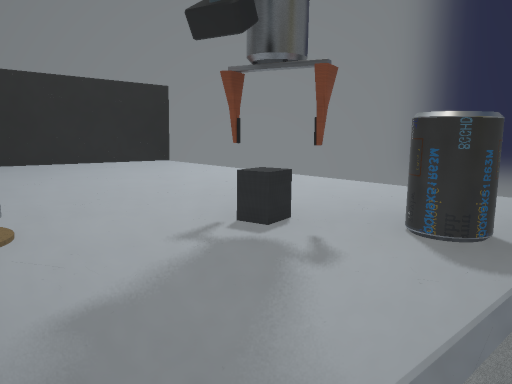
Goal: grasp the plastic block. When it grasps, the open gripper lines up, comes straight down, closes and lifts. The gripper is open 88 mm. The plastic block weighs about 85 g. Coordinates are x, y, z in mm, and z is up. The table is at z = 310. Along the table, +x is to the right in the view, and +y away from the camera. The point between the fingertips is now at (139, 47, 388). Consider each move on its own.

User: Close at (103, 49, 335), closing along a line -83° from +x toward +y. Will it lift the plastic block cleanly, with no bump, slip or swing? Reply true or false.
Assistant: false

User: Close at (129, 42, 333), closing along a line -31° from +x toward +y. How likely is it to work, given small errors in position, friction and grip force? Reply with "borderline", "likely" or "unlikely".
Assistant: likely

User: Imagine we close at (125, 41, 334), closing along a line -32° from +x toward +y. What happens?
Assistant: It's held firmly, and lifts cleanly.

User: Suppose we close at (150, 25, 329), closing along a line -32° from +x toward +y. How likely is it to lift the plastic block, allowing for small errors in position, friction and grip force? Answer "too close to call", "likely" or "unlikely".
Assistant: too close to call

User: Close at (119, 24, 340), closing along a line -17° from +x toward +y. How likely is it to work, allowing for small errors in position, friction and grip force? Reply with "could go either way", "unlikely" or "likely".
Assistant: unlikely

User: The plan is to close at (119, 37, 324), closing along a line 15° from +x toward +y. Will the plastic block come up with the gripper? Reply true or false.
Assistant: true

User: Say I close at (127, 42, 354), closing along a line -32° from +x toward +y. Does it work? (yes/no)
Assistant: yes

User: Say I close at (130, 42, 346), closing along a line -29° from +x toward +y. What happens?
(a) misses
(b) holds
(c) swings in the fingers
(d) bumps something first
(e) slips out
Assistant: b

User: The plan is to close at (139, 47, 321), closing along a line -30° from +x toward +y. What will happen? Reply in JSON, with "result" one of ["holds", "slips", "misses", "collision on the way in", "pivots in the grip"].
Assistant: {"result": "holds"}
